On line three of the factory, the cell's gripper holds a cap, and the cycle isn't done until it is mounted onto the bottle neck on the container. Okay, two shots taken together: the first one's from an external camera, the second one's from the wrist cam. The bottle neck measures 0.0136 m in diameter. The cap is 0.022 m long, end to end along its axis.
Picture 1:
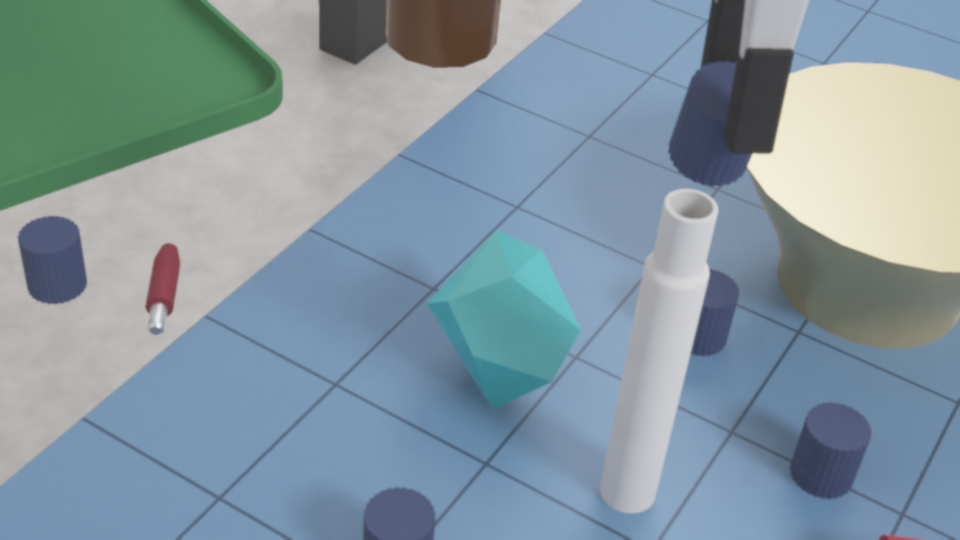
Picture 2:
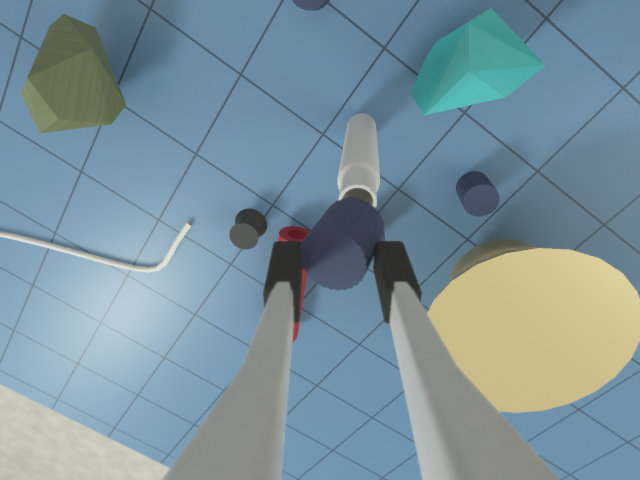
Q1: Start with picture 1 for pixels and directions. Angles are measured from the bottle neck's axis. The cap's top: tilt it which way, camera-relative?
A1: Away from the camera.
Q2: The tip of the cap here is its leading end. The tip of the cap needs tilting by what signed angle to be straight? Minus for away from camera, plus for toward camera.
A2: +13°
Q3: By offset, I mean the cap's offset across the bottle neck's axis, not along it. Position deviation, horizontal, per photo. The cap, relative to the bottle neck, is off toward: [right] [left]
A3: Right
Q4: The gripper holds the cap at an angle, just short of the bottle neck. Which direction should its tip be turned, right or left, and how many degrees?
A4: Right, 6 degrees
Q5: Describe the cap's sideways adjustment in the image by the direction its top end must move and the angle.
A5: Left, 6°
